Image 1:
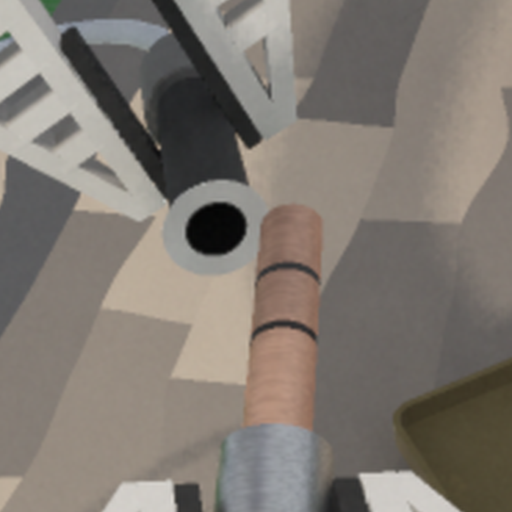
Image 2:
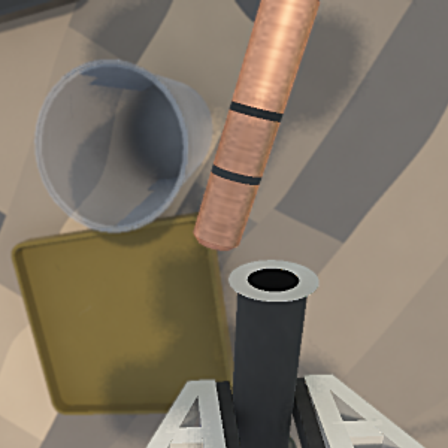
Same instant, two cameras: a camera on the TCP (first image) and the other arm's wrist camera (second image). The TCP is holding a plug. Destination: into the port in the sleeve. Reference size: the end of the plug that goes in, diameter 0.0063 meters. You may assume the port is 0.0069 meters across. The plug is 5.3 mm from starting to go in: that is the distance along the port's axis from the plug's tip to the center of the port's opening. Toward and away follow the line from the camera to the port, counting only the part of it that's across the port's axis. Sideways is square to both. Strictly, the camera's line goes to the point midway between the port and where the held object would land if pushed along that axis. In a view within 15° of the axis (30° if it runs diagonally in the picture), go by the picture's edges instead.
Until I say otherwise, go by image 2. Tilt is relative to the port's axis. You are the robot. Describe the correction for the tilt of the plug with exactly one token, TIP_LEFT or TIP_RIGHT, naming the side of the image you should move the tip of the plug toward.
TIP_RIGHT

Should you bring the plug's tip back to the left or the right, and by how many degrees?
The right, 15°

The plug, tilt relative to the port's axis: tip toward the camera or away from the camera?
Toward

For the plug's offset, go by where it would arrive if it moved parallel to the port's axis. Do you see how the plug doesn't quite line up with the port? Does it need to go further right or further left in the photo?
It needs to go further right.

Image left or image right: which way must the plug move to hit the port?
Image right
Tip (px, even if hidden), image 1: (291, 220)
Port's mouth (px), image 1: (215, 229)
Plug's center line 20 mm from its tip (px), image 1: (281, 369)
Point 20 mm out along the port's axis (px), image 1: (237, 331)
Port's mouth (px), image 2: (273, 279)
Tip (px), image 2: (214, 244)
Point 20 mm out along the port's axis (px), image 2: (286, 128)
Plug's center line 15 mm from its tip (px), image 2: (250, 128)
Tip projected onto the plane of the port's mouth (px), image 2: (213, 279)
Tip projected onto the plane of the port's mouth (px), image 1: (284, 196)

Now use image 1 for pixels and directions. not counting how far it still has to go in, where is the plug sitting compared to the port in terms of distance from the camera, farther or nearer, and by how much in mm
nearer, 1.4 mm

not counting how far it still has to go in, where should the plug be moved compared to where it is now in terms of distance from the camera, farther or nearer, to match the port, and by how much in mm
farther, 1.4 mm
